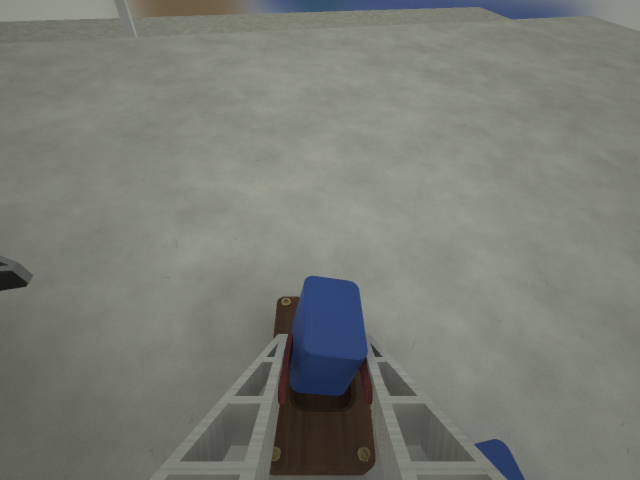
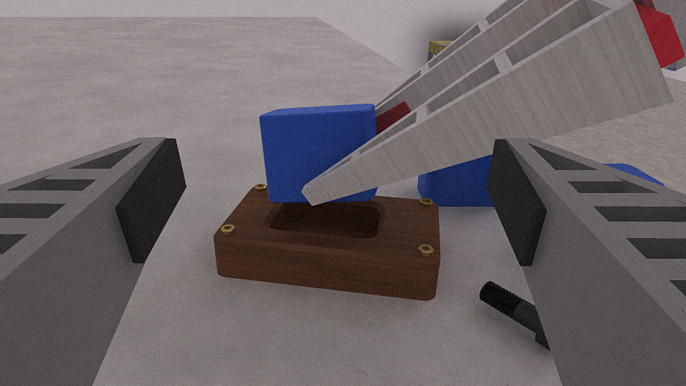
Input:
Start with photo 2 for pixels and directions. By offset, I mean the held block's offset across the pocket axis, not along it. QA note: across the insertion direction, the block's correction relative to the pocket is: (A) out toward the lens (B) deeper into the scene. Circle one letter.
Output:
B
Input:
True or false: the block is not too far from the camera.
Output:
True
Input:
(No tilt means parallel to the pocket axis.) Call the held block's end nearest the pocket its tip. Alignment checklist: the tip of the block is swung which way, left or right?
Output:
right
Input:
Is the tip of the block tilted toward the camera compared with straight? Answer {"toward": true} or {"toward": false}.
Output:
{"toward": true}
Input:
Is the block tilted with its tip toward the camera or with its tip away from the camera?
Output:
It's tilted 10° with its tip toward the camera.
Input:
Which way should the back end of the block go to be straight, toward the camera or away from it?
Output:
Toward the camera, by 10°.
